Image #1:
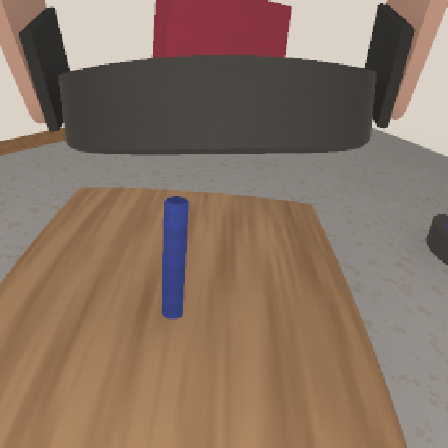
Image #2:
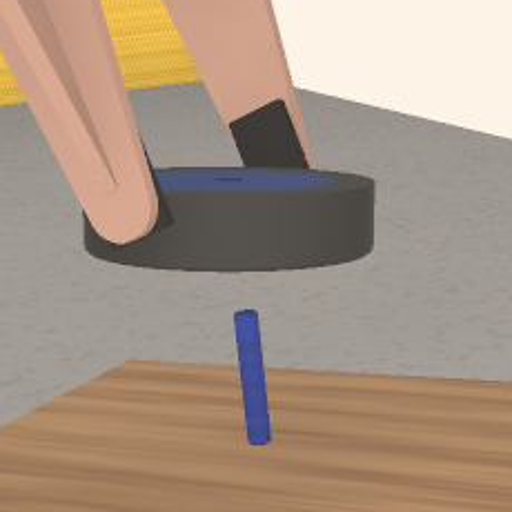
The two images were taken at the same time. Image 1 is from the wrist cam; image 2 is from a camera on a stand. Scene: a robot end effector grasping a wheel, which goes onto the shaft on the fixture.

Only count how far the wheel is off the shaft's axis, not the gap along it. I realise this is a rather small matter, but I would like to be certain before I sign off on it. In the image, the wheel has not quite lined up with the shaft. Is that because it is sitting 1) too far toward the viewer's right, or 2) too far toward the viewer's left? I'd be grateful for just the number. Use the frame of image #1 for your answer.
1
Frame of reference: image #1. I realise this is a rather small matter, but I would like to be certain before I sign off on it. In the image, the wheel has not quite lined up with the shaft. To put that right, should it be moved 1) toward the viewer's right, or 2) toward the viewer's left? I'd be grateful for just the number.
2
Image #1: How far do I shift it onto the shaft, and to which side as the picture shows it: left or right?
6 mm to the left
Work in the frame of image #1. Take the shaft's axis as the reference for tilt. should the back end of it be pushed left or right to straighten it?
right
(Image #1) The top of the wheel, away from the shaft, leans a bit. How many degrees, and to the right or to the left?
5° to the left
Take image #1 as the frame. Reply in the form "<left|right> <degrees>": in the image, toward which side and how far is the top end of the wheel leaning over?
left 5
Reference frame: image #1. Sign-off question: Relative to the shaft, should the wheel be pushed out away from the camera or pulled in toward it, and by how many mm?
In toward the camera, 2 mm
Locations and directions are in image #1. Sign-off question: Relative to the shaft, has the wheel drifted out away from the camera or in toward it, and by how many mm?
Out away from the camera, 2 mm
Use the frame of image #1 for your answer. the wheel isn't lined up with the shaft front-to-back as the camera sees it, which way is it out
back, away from the camera
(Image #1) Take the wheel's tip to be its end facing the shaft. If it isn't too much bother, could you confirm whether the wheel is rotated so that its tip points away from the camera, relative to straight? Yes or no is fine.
No
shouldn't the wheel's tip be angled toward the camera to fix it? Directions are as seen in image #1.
no
